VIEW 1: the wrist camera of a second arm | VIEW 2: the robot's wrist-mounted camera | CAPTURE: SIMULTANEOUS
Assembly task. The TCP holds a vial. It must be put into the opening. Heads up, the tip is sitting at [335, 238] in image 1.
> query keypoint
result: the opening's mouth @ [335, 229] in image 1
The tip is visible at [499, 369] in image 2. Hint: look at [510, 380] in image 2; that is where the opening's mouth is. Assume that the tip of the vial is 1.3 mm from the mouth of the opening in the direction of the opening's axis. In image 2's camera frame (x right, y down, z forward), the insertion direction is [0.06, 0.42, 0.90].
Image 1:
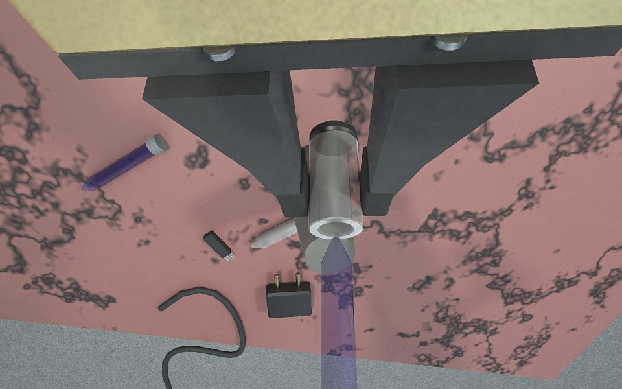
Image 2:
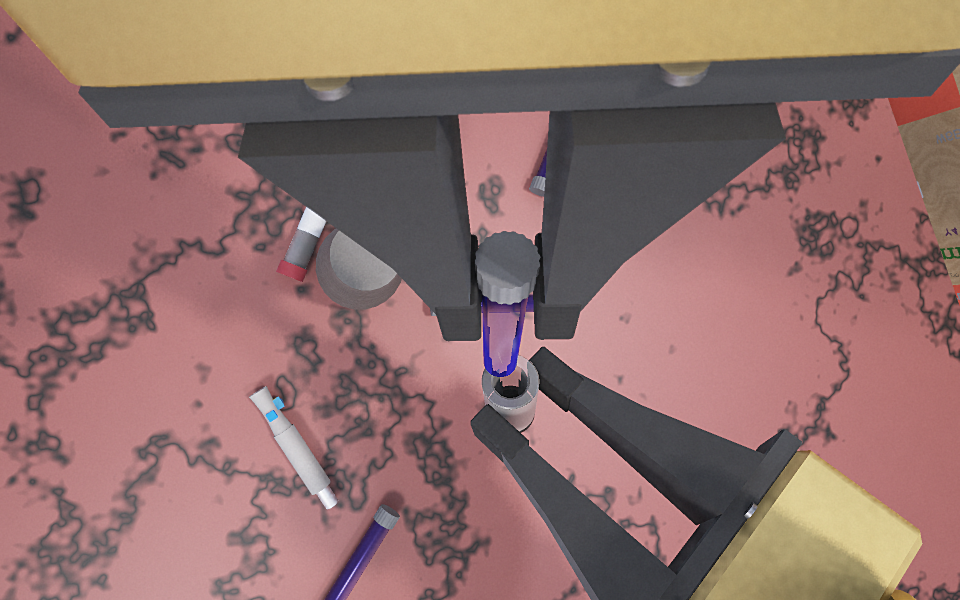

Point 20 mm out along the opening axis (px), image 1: [337, 292]
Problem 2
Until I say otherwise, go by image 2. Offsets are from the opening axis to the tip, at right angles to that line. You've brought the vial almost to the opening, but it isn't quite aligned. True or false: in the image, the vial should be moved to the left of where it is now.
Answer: False
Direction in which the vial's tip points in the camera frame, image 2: [0.02, 0.40, 0.92]
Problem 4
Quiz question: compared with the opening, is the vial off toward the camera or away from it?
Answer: Away from it
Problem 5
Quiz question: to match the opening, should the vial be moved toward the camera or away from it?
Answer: Toward it
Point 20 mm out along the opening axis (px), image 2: [510, 358]
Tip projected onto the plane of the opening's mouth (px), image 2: [499, 370]
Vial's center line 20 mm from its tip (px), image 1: [337, 299]
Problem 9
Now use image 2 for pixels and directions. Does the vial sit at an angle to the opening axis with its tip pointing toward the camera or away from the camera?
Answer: Away
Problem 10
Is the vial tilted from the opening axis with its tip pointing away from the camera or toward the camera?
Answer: Away
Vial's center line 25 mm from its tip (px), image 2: [501, 342]
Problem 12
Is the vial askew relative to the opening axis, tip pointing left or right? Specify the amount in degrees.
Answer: Left, 2 degrees
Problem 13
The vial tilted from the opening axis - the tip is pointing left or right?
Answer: Left
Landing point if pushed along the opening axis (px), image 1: [335, 235]
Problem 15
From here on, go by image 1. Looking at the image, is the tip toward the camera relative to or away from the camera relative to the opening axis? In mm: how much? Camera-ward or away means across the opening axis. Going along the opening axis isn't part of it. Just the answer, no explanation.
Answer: Away, 4 mm
